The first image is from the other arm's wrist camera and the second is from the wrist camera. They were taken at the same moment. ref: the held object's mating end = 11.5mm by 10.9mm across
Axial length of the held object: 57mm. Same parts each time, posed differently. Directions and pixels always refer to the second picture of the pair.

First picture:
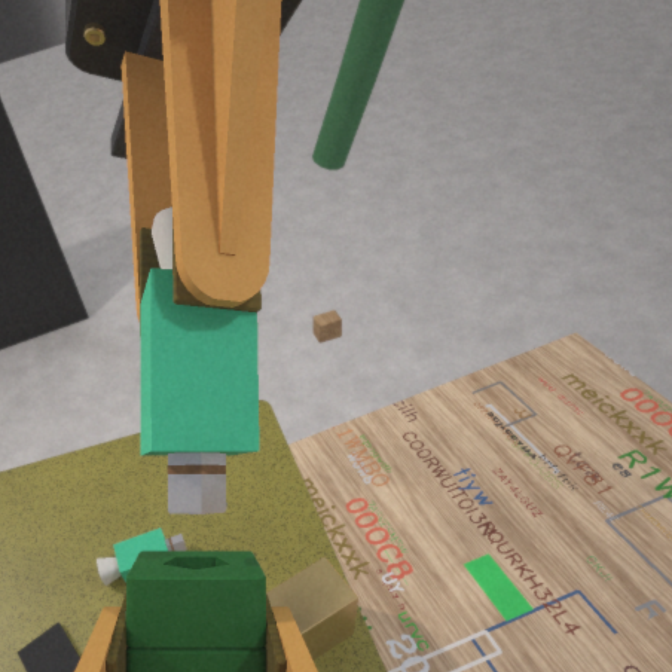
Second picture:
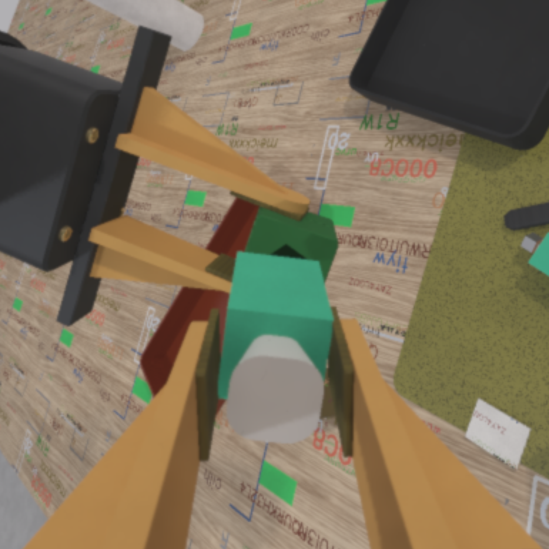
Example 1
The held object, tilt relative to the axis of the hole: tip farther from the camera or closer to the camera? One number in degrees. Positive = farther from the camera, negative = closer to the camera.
0
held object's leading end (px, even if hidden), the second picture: [273, 274]

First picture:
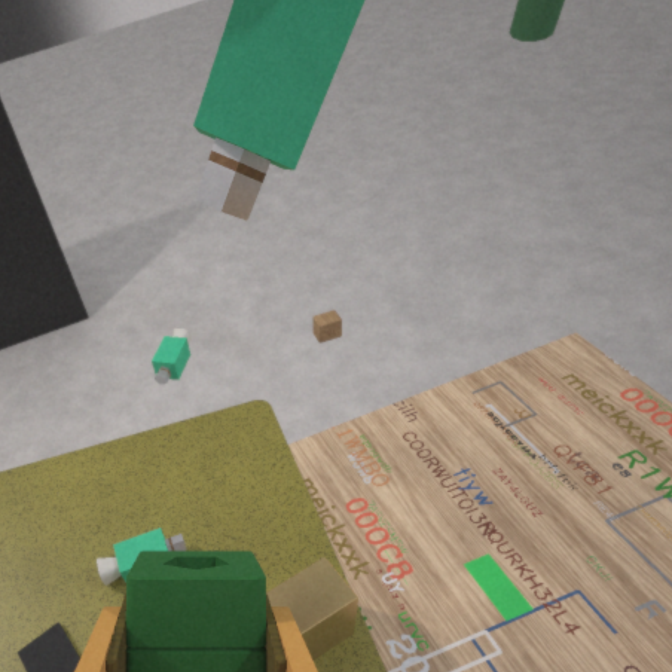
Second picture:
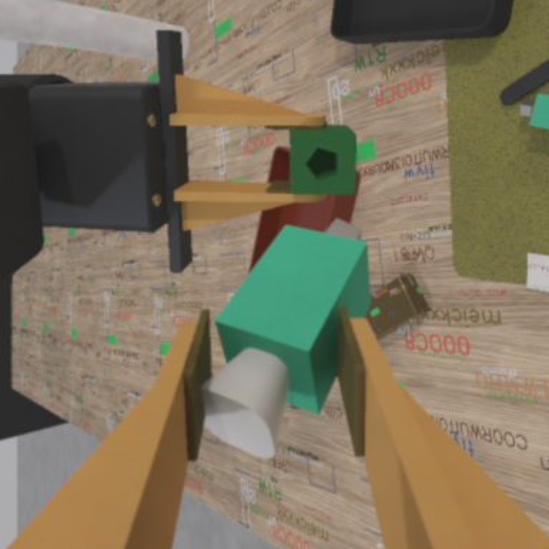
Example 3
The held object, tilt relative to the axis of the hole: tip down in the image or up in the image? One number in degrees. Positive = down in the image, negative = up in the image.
-21
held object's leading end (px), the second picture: [345, 235]
